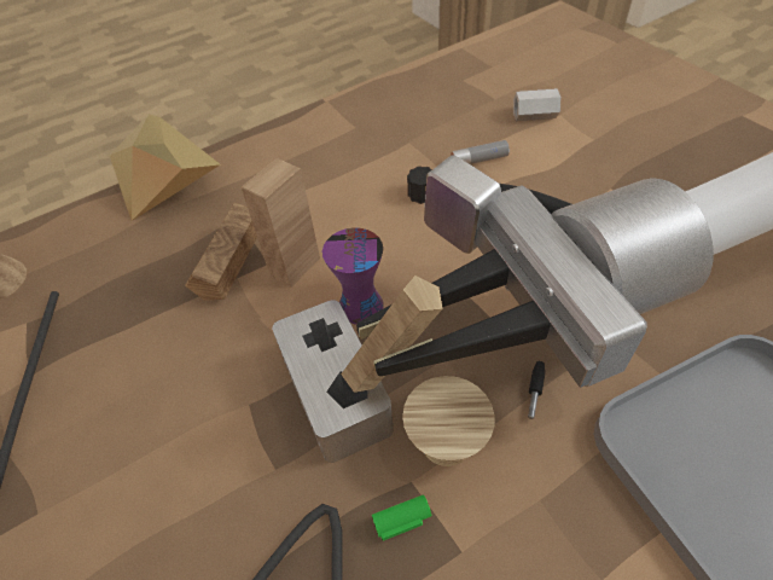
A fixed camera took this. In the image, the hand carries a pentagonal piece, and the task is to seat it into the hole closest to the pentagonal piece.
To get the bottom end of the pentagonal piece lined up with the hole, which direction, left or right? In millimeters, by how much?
left, 7.1 mm

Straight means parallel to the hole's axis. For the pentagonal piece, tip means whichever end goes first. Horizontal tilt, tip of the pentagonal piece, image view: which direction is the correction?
Right

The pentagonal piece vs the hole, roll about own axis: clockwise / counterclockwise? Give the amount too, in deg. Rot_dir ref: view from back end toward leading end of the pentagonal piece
clockwise, 2.4 degrees

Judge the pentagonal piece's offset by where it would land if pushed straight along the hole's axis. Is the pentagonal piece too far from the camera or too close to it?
Too far from the camera, by 3.8 mm.

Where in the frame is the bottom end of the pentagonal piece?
(359, 376)

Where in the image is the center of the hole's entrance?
(348, 388)

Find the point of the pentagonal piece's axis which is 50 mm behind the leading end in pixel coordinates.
(395, 330)

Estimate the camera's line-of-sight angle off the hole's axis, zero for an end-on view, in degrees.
29.3 degrees

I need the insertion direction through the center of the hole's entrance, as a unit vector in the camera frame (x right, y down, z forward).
[0.05, 0.62, 0.78]

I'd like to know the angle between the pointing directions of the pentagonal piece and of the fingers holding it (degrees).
64.7 degrees

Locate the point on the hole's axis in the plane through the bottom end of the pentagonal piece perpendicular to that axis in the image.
(347, 385)

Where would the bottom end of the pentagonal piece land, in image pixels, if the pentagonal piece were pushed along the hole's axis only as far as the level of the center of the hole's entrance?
(359, 380)
